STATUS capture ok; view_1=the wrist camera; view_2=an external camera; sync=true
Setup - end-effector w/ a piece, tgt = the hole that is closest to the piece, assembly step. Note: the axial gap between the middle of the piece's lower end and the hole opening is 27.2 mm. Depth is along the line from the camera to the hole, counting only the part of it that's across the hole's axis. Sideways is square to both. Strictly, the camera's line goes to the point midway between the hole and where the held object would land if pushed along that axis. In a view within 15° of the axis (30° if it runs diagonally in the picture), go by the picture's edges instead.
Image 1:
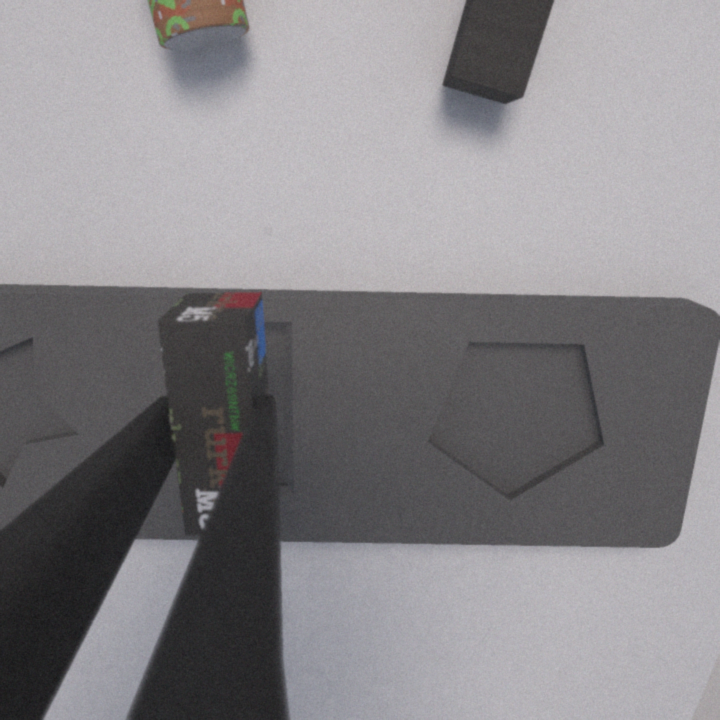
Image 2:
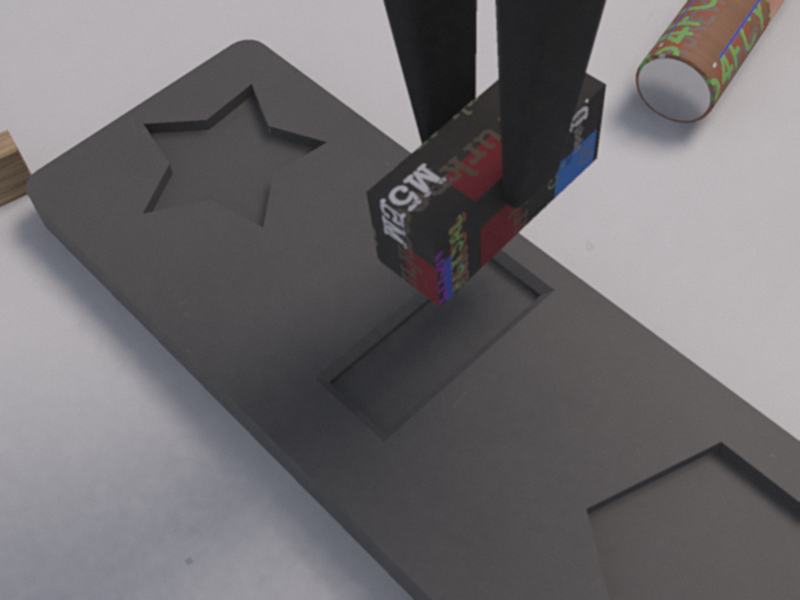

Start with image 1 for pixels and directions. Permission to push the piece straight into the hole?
No. Tilt the piece's rear end 2° toward the viewer, pivoting on its leading end. Twist it 2° clockwise, as seen from its rear end. Move the piece 7 mm to the right and 14 mm away from the viewer. Then slide it straight in.

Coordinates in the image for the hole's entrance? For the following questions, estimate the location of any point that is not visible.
(254, 411)

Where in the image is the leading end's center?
(233, 392)

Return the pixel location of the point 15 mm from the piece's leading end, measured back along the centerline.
(219, 421)

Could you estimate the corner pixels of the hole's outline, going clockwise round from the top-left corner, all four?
(220, 328), (284, 329), (286, 489), (227, 488)

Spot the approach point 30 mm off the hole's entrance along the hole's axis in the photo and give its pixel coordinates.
(235, 461)

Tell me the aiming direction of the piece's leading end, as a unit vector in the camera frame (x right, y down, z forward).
[0.00, -0.35, 0.94]

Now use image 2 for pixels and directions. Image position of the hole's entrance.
(437, 333)

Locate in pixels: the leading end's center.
(490, 208)

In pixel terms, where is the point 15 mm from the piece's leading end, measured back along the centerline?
(489, 158)

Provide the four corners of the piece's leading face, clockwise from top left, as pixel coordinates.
(378, 260), (534, 120), (597, 159), (440, 307)

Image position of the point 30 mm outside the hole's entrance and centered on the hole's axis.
(434, 247)

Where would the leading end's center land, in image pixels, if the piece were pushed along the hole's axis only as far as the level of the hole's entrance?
(487, 288)

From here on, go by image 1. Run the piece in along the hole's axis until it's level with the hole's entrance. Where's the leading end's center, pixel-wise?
(252, 357)

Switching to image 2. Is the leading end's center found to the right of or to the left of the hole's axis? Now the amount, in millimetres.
11 mm right

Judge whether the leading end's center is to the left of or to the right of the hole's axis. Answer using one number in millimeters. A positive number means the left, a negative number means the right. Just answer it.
-11
